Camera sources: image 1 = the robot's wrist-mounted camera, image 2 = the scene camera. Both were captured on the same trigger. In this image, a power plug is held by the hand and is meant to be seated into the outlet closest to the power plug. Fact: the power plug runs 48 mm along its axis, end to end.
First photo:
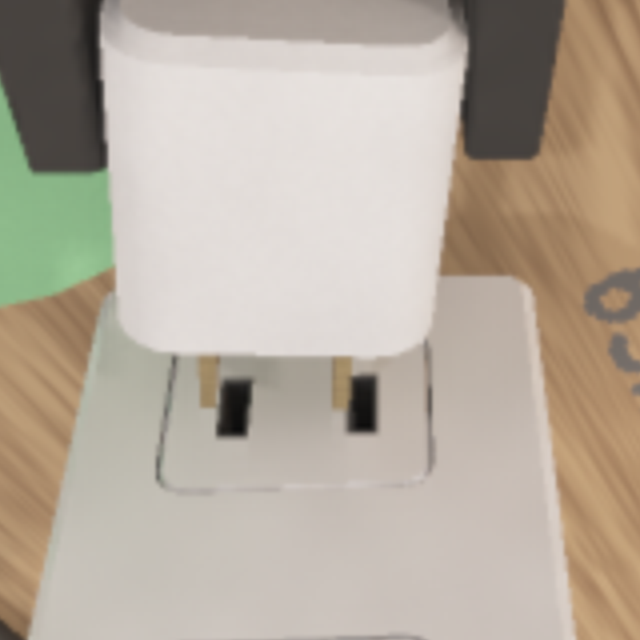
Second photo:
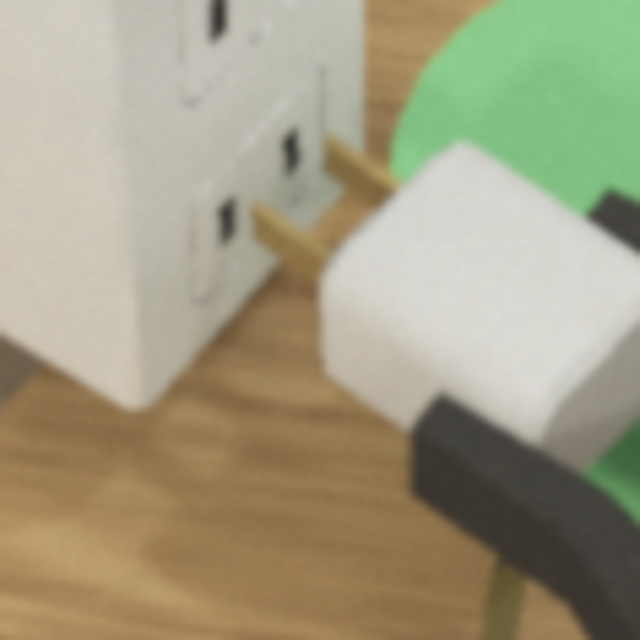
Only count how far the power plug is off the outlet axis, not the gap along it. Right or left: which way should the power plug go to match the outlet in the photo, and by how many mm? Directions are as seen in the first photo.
Right, 2.2 mm
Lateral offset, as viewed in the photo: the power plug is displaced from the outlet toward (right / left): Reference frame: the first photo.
Left
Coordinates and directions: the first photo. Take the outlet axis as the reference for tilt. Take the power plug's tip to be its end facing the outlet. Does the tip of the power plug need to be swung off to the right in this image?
Yes.
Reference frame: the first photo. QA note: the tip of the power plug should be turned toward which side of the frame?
Right
